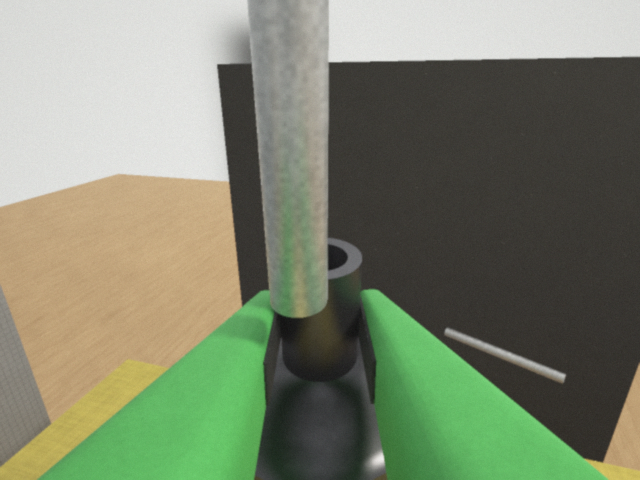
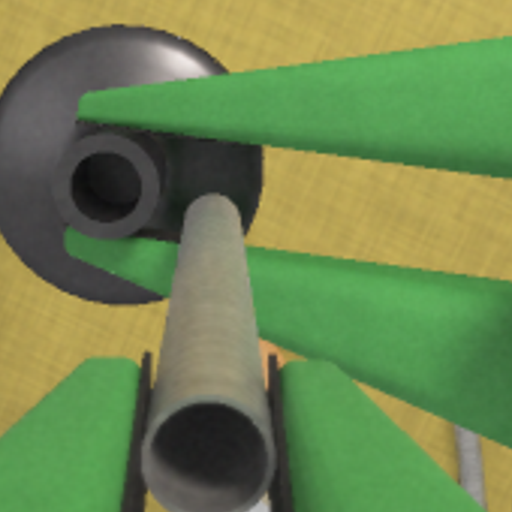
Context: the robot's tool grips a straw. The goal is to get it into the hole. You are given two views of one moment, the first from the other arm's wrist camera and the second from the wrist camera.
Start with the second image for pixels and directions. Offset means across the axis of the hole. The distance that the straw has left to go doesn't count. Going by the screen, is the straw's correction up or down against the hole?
The correction is up on the screen.
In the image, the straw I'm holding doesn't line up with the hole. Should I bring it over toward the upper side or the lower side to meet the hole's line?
upper
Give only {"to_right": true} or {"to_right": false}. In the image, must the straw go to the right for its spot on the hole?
{"to_right": false}
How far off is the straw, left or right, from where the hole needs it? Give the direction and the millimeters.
20.8 mm right
